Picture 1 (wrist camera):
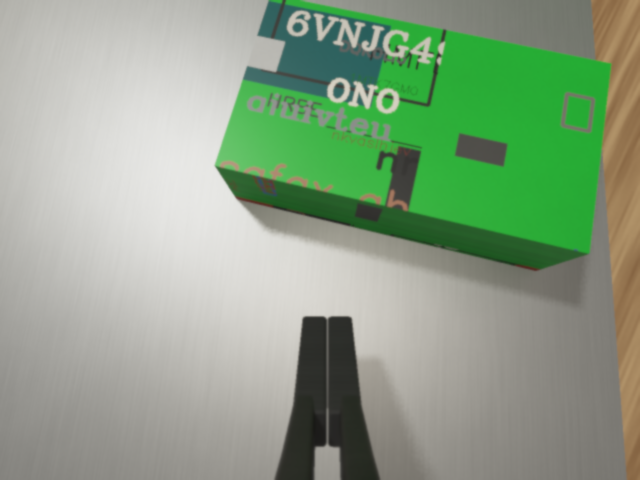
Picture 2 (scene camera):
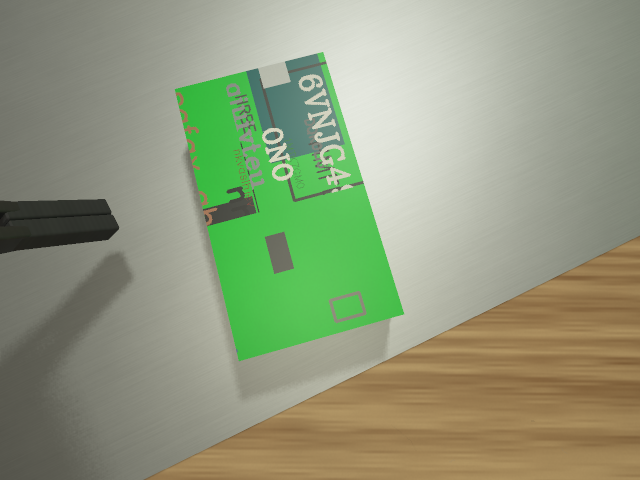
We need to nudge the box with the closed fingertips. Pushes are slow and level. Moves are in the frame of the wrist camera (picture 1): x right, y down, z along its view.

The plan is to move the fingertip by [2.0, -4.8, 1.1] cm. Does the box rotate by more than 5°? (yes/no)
no

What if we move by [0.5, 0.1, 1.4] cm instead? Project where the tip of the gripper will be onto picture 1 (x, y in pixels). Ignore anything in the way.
[343, 324]

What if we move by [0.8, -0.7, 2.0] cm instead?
[351, 295]

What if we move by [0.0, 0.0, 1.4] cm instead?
[326, 320]
